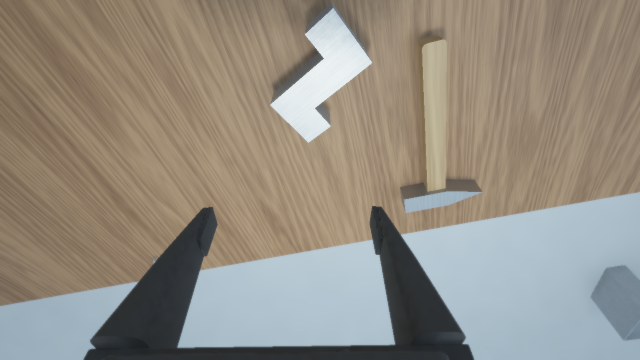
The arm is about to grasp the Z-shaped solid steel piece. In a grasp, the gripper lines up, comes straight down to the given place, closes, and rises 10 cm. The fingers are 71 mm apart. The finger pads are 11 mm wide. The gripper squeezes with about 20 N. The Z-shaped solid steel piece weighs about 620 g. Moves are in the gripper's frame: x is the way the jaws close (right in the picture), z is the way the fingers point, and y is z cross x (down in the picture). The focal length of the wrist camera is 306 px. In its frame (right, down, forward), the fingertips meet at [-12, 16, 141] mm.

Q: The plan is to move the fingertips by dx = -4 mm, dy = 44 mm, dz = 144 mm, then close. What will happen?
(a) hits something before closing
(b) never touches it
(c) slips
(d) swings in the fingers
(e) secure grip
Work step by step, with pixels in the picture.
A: Open fingertips: [260, 136] and [338, 136]
Their height above the table: 13 mm
Way in: clear.
The fingers overlap it by 11 mm from their tips.
They meet a corner or a slope.
That's too steep for friction to hold.
Answer: c
